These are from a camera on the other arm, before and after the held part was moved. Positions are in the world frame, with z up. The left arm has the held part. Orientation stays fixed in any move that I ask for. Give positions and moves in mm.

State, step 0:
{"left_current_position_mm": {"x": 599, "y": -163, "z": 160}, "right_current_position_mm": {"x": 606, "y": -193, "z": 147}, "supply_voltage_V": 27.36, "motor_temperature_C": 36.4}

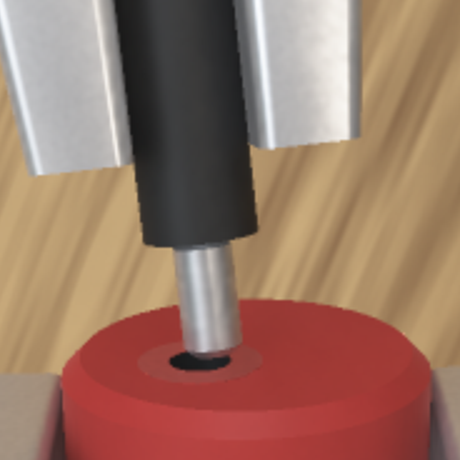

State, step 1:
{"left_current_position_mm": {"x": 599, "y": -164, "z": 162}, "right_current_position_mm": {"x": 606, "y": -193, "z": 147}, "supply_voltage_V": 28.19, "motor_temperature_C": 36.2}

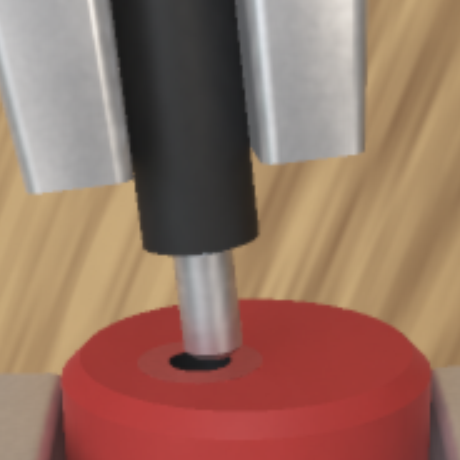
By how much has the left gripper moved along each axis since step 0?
{"x": 0, "y": -1, "z": 2}
